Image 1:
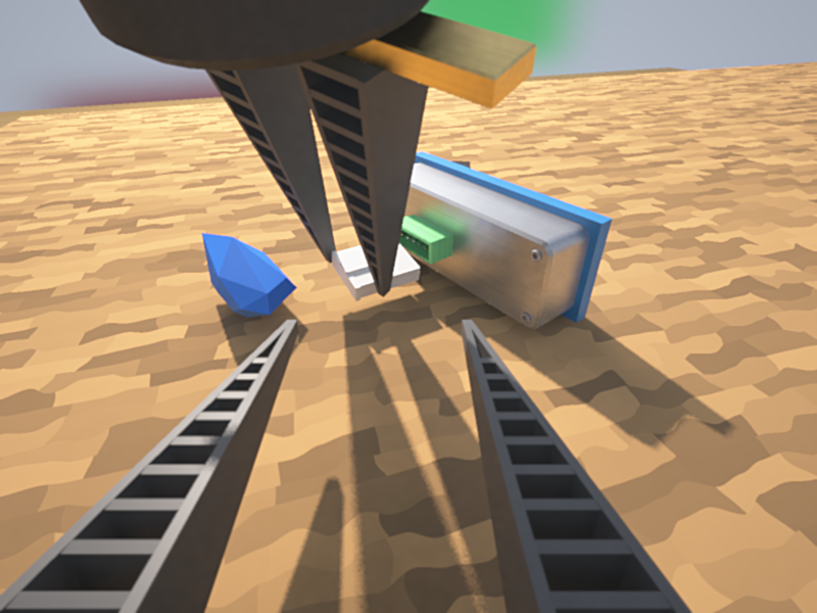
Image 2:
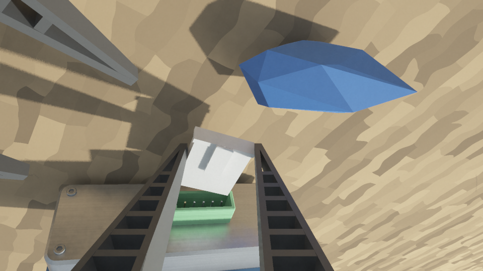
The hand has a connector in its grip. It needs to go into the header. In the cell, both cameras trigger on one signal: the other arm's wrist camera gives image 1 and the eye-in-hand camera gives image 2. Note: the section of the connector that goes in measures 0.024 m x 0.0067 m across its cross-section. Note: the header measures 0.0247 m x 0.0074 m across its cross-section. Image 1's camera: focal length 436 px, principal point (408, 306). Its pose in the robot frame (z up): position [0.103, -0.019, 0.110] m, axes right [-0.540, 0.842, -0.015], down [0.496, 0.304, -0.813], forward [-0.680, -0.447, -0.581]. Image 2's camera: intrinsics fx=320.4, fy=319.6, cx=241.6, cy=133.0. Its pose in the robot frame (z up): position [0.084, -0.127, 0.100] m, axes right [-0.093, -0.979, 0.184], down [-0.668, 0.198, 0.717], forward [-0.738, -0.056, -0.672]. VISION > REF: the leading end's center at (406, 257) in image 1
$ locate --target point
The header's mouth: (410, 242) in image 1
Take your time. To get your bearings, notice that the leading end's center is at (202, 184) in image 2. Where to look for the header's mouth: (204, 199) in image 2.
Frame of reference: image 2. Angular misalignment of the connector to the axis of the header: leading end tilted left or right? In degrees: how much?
left, 8 degrees

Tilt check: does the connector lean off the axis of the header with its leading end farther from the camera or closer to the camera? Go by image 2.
closer

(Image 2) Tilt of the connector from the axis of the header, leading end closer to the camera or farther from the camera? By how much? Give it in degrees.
closer, 3 degrees

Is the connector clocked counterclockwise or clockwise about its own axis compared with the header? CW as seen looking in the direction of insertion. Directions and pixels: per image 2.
clockwise

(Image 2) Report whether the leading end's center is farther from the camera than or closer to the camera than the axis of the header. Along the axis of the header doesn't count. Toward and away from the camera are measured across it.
farther
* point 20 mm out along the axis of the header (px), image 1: (372, 256)
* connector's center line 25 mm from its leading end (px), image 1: (354, 272)
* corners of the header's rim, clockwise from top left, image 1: (393, 225), (428, 244), (428, 260), (394, 239)
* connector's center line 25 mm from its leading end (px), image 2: (221, 148)
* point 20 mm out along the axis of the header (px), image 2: (212, 172)
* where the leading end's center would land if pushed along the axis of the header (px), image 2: (201, 188)
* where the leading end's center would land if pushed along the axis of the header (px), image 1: (411, 255)

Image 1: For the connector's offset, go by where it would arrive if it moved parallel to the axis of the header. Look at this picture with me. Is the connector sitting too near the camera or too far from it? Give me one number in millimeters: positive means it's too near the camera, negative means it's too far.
-3.1 mm

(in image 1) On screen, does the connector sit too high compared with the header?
No

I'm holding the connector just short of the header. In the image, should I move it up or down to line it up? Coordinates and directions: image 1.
up
